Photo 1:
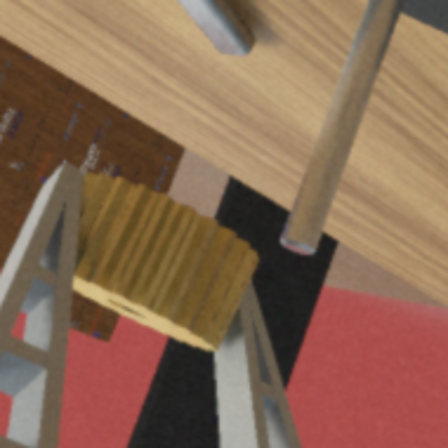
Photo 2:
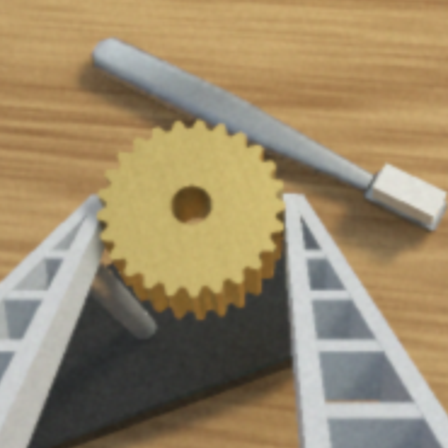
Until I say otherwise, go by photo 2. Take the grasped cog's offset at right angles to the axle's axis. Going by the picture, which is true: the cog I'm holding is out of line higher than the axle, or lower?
higher

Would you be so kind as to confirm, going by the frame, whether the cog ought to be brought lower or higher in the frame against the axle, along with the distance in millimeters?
Lower, 3.4 mm

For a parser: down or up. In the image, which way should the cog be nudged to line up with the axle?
down

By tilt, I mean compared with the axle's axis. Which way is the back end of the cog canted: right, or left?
It's canted right.

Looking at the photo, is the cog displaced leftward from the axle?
No

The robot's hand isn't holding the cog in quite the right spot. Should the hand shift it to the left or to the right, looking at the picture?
It should shift it to the left.

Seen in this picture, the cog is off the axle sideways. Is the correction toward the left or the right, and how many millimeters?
Toward the left, 27.2 mm
